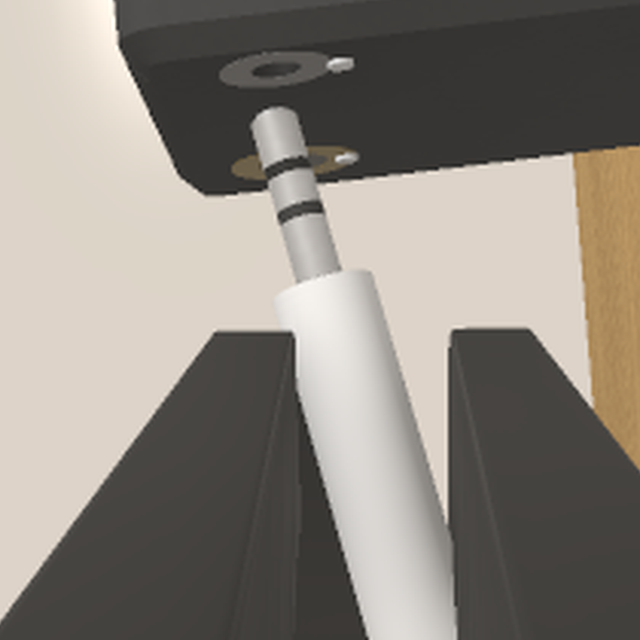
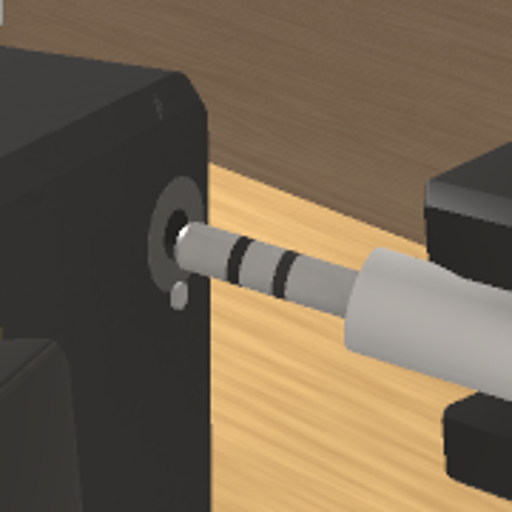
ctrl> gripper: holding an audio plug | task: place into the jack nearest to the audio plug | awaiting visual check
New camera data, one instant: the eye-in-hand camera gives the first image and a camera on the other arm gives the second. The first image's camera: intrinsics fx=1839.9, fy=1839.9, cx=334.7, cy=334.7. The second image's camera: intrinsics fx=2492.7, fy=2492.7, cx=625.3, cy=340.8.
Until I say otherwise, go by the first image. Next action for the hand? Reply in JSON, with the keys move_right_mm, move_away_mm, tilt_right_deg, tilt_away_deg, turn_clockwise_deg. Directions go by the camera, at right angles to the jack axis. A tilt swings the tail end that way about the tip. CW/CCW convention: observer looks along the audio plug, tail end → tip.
{"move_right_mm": 0.7, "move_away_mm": -3.5, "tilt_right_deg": -9, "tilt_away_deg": 4, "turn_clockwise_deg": 0}
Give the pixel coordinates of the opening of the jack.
(276,69)
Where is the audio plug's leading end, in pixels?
(271,114)
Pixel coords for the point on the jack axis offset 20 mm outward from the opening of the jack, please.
(307,337)
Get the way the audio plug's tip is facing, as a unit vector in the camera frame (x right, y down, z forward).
[-0.27, -0.94, 0.20]
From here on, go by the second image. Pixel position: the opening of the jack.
(176,234)
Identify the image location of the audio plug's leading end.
(182,242)
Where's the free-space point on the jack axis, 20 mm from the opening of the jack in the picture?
(430,276)
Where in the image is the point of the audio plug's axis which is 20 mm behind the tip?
(444,323)
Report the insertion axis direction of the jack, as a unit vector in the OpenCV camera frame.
[-0.95, -0.16, 0.28]
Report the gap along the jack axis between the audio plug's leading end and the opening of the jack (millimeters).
2.3 mm
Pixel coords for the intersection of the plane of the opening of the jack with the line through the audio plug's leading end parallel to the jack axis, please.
(152,238)
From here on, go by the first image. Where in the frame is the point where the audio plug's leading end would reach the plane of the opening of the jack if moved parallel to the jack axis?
(268,83)
